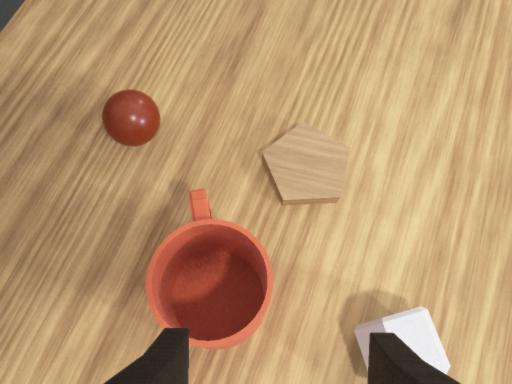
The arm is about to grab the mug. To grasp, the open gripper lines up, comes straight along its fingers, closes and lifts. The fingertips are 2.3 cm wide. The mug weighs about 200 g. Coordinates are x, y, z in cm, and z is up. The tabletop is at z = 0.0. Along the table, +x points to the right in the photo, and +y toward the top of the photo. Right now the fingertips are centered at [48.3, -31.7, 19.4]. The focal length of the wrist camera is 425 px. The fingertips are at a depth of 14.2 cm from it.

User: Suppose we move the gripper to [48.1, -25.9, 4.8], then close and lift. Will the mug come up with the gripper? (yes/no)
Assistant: yes

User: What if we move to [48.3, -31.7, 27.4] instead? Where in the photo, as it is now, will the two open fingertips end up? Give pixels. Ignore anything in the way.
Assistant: [122, 365] and [499, 373]
